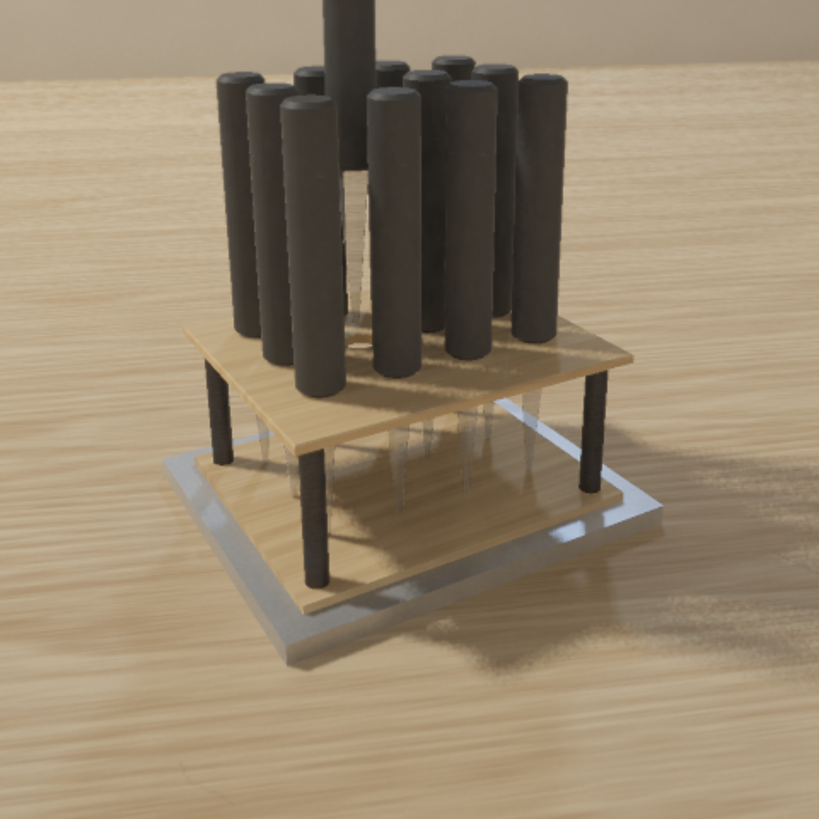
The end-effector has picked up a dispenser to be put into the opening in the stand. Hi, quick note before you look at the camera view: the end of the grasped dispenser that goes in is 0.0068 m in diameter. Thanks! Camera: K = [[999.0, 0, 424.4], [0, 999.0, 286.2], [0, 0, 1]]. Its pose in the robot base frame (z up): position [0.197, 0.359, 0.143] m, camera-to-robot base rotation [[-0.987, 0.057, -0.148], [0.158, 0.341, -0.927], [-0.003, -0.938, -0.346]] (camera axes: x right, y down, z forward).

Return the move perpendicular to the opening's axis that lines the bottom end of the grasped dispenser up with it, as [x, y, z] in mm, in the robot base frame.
[-1.1, -4.3, 0.0]
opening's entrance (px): (359, 341)

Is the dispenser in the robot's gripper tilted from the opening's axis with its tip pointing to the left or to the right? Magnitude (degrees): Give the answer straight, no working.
0°

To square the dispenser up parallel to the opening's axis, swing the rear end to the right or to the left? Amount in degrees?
0°
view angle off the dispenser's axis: 69°

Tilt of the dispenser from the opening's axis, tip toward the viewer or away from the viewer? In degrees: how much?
toward, 1°

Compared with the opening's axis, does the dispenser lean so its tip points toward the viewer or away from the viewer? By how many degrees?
toward, 1°
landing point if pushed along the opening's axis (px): (356, 349)

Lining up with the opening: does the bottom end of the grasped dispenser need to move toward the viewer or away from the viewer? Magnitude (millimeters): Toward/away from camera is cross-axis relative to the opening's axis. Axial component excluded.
away, 4 mm

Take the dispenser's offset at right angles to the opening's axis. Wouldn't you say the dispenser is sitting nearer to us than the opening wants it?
Yes

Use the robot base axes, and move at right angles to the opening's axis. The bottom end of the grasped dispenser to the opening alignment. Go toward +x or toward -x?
-x
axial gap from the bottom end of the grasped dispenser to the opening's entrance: 6 mm
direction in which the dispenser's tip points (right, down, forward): [0.00, 0.94, 0.33]
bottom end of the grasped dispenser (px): (356, 323)
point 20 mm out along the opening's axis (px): (357, 256)
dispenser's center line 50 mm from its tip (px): (350, 91)

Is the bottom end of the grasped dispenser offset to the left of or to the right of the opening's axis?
left

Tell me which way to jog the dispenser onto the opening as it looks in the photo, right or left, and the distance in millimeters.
Right, 1 millimeter
